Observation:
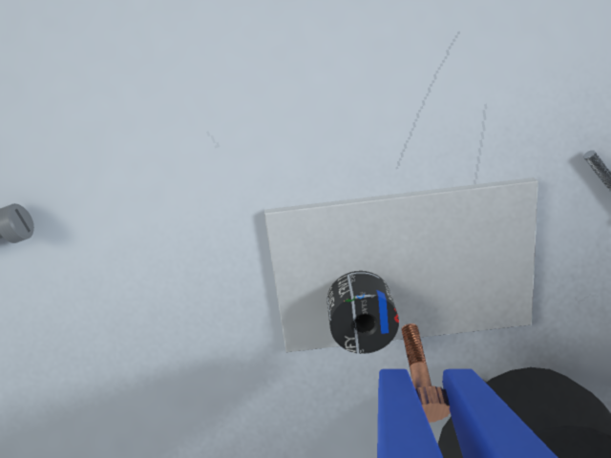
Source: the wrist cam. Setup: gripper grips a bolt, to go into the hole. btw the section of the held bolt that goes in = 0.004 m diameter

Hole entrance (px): (364, 324)
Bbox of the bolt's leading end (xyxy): [400, 323, 418, 332]
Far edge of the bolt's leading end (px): (410, 332)
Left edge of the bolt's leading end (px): (400, 329)
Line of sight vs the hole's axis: 33 degrees
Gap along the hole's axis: 10.2 mm
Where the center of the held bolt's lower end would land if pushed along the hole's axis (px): (401, 305)
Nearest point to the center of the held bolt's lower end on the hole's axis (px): (369, 348)
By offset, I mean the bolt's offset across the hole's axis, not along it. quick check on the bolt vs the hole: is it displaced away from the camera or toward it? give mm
toward the camera, 2.7 mm
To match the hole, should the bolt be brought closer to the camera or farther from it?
Farther
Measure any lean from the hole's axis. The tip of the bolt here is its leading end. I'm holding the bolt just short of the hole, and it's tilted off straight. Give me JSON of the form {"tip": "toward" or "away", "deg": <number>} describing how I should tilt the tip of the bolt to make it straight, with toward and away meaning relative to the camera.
{"tip": "away", "deg": 24}
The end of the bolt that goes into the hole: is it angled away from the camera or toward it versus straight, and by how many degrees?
Toward the camera, 24°
